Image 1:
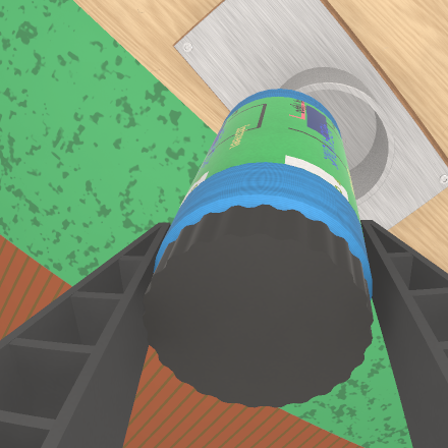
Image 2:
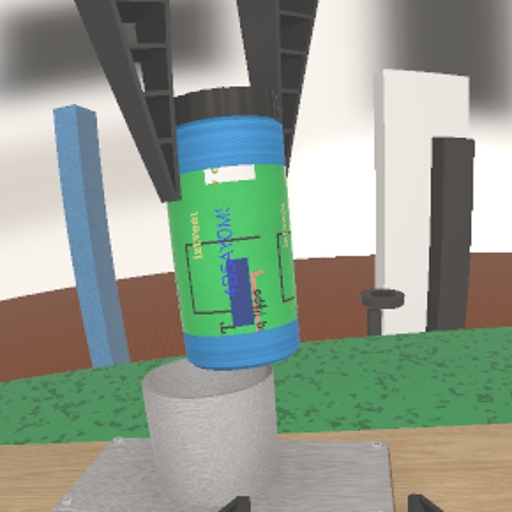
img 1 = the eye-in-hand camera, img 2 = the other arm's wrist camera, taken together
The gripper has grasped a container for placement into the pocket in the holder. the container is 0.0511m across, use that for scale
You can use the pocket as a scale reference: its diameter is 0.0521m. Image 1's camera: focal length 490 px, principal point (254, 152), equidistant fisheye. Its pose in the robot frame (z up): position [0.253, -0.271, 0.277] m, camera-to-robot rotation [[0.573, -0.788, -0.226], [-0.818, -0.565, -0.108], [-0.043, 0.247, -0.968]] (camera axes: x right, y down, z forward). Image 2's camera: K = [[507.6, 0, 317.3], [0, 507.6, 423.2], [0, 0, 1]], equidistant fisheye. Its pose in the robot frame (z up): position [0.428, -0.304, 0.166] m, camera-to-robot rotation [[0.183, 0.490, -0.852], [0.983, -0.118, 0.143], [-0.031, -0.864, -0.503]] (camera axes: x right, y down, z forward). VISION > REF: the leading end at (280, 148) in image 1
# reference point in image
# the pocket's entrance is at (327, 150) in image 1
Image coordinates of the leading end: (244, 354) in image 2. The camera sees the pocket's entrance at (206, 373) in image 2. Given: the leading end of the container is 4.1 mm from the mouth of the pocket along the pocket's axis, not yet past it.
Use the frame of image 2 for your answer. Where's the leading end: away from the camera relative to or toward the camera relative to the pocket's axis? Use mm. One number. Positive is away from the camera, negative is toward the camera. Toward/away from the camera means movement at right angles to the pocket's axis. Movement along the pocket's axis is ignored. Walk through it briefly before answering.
Image 2: leading end at (244, 354), pocket at (206, 373)
Image 1: leading end at (280, 148), pocket at (327, 150)
Let g be the gap along the axis, d the offset away from image 2's camera, and s the offset to the right in image 2
s ≈ 17.2 mm
In image 2 it looks 6.8 mm out along the axis: 0.95 g + 0.32 d - 0.01 s = 6.8
In image 1 it looks -19.0 mm across the axis (right is positive): -0.68 d - 0.73 s = -19.0
Solving: g = 4.1 mm, d = 9.5 mm
Answer: 9.5

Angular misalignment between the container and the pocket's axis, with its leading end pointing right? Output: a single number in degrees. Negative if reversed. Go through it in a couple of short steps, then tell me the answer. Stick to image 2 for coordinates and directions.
Leading end at (244, 354)
50 mm back along its center line: (231, 242)
If it were straight, that would be at (236, 242)
The difference has a component of 4.8 px left
At about 2.35 px/mm, that's 4.8 / 2.35 = 2.0 mm
Its tail end leans asin(2.0 / 50) = 2° that way, so its leading end points right
Answer: 2

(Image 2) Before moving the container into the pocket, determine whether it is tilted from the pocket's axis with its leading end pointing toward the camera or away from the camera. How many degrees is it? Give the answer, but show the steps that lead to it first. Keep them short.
If it were straight, the container would be seen about 73° from end-on
It's seen about 75° from end-on
Its tail end leans 75 - 73 = 2° away from the camera, so its leading end points toward the camera
Answer: toward, 2 deg

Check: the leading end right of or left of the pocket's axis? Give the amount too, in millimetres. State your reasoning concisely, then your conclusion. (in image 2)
Leading end at (244, 354), pocket at (206, 373)
Gap along the axis ≈ 4.1 mm
Pushed straight in, it lands at (244, 362)
Its miss has a component of 38.7 px right
Scale that way ≈ 2.25 px/mm
Offset = 38.7 / 2.25 = 17.2 mm
Answer: right, 17.2 mm
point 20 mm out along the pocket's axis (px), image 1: (329, 166)
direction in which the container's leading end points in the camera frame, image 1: [0.09, -0.35, 0.93]
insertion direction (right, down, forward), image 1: [0.11, -0.30, 0.95]
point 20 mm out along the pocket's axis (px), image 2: (202, 328)
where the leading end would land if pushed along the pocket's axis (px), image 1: (280, 145)
